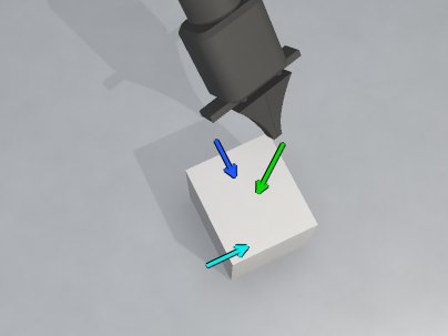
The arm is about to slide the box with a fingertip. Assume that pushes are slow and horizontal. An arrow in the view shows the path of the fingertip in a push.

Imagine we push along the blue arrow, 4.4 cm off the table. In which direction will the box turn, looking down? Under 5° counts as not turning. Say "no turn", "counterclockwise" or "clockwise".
no turn
